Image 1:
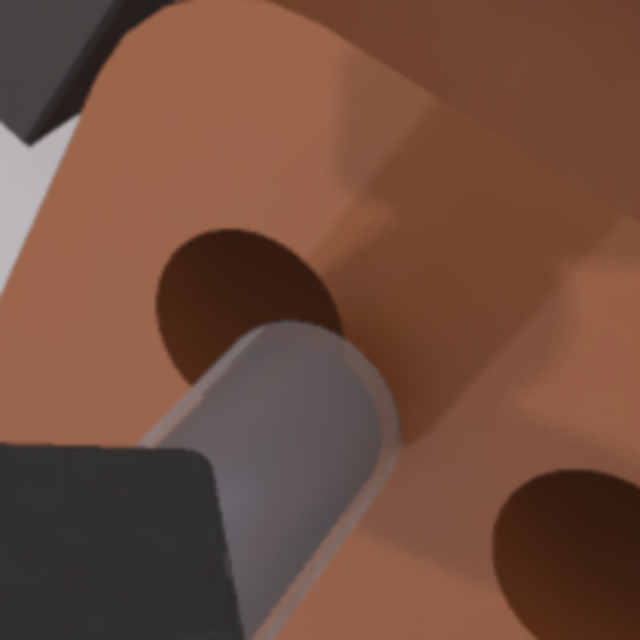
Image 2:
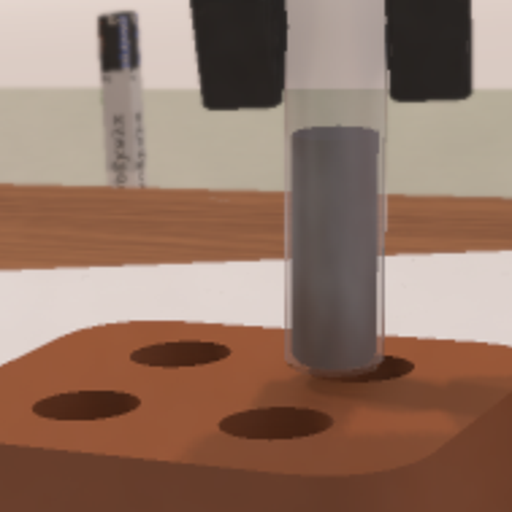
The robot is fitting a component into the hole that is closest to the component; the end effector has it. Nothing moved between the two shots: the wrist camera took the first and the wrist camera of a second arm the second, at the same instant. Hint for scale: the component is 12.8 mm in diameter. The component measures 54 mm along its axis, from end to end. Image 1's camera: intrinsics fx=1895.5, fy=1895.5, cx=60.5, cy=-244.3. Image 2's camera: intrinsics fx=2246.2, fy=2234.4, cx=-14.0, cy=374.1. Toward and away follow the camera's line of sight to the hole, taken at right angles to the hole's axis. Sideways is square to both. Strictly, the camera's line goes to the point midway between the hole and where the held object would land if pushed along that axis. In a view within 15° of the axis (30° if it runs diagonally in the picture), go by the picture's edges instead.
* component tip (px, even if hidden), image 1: (312, 409)
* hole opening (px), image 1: (247, 327)
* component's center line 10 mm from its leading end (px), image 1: (253, 478)
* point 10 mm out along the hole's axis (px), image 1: (185, 392)
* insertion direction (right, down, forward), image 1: [0.48, -0.16, 0.86]
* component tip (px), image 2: (333, 364)
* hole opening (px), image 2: (360, 368)
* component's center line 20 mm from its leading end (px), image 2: (334, 213)
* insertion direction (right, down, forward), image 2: [0.07, 0.96, 0.26]
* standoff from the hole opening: 2.1 mm
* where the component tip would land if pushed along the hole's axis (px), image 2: (334, 380)
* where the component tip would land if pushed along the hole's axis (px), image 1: (323, 395)

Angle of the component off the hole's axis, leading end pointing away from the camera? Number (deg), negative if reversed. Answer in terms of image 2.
1

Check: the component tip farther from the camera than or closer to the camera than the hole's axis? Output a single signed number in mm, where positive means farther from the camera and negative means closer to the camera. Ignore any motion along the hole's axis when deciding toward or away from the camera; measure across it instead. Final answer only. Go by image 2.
-5.6

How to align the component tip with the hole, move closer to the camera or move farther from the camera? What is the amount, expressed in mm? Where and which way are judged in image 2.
5.6 mm farther

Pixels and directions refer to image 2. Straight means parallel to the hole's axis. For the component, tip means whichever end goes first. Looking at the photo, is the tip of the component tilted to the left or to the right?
To the left.

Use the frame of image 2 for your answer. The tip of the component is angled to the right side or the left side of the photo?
It is angled to the left side.
